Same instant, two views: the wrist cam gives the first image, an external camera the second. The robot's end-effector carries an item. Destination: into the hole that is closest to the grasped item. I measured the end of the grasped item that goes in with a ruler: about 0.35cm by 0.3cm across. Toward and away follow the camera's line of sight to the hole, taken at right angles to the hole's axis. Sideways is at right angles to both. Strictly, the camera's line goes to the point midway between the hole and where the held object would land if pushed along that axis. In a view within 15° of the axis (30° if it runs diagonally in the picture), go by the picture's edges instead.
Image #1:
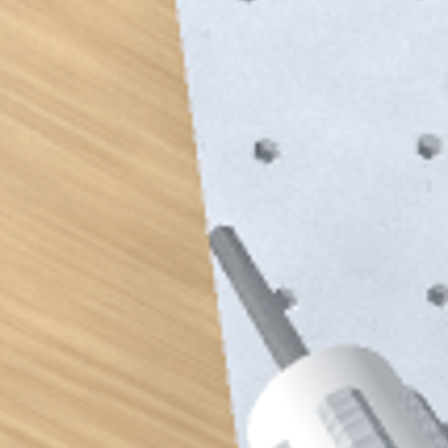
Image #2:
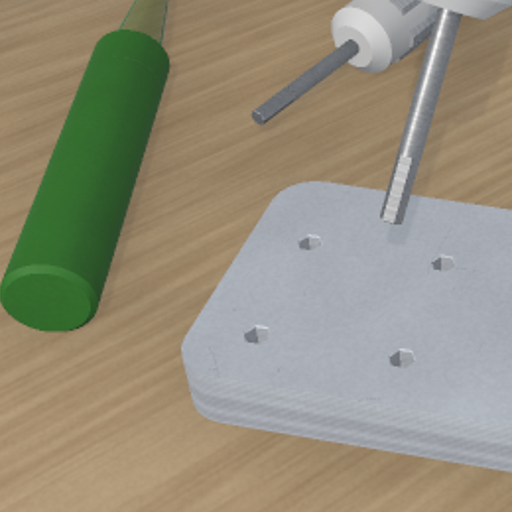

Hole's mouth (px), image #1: (267, 151)
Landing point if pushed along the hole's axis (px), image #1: (270, 150)
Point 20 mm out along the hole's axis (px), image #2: (393, 262)
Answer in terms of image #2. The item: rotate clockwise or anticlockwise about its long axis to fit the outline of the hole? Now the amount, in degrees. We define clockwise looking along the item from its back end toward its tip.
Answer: Hard to tell from this view: somewhere between 9.0 deg clockwise and 20.0 deg anticlockwise. A closer look or another angle would help.
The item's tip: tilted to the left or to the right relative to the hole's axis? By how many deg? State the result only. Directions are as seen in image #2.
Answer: Left, 19.8 deg
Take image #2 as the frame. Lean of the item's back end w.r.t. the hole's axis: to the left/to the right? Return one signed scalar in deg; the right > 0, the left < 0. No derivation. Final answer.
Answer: 19.8
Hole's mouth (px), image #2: (402, 357)
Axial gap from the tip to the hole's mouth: 27.5 mm
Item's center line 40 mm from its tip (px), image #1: (344, 444)
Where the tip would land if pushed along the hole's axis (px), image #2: (401, 355)
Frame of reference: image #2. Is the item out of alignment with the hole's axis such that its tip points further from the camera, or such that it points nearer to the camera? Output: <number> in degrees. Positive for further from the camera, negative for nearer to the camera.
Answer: -25.9
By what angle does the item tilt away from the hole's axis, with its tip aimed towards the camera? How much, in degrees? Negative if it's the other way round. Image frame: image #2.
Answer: 25.9
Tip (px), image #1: (220, 235)
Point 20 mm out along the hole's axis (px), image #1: (231, 210)
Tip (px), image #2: (390, 221)
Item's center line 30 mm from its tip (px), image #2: (447, 20)
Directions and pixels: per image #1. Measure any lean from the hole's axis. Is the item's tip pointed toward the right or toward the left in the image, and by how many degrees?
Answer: Toward the left, 30.9°
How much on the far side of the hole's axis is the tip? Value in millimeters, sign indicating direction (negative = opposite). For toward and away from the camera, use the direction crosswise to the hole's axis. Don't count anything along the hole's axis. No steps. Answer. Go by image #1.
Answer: -0.4
